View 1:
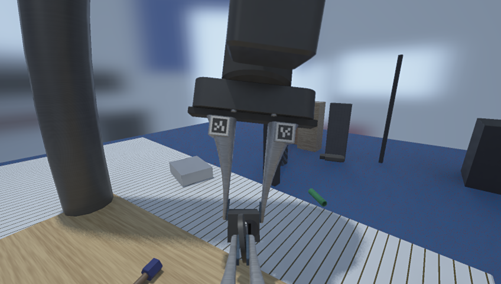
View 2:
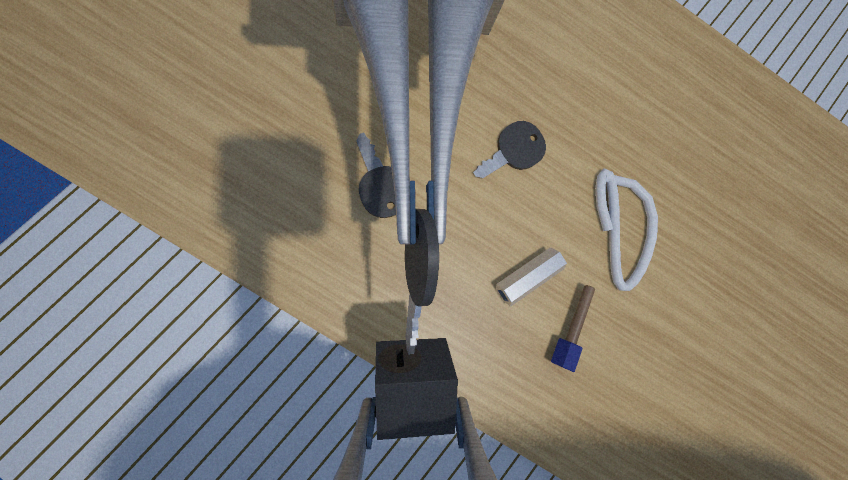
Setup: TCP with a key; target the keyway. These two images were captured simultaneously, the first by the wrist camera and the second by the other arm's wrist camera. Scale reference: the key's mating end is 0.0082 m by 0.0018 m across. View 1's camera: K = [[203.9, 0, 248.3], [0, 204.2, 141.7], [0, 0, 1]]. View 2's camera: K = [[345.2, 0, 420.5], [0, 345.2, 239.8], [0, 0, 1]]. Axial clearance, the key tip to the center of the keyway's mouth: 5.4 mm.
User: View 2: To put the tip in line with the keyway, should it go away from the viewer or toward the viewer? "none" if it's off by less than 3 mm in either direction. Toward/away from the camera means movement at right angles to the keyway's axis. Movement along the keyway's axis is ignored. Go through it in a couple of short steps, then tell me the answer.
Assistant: View 2: tip at (410, 351), keyway at (399, 357)
View 1: tip at (245, 225), keyway at (249, 229)
Let g be the gap along the axis, d the offset away from view 2's camera, and s the offset to the right in view 2
s ≈ 3.3 mm
In view 2 it looks 1.8 mm out along the axis: 0.78 g + 0.63 d - 0.01 s = 1.8
In view 1 it looks -3.0 mm out along the axis: 0.25 g + 0.94 d - 0.24 s = -3.0
Solving: g = 5.4 mm, d = -3.8 mm
Final answer: away
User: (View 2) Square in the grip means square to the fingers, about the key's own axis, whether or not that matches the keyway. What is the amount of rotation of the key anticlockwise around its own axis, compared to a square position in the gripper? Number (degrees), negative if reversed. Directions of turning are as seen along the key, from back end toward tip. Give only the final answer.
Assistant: 8
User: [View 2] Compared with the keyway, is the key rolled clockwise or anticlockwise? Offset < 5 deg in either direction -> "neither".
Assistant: anticlockwise
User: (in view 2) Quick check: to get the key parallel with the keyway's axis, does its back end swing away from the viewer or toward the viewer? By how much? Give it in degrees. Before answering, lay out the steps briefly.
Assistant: If it were straight, the key would be seen about 52° from end-on
It's seen about 50° from end-on
Its back end leans 52 - 50 = 2° toward the viewer, so its tip points away from the viewer
Final answer: away, 2 deg
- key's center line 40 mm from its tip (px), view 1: (242, 240)
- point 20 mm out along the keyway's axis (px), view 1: (251, 236)
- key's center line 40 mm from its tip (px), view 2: (422, 232)
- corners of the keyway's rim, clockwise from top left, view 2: (395, 349), (402, 349), (404, 366), (396, 367)
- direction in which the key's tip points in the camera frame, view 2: [-0.09, 0.93, 0.37]
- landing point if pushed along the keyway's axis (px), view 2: (410, 365)
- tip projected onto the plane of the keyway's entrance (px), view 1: (245, 223)
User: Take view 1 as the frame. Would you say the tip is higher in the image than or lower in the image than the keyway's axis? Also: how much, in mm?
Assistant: higher, 4.0 mm
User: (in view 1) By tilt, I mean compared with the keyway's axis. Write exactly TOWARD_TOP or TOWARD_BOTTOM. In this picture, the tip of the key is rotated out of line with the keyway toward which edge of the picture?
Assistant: TOWARD_BOTTOM
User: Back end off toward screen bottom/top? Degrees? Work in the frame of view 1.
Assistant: Toward screen top, 2°
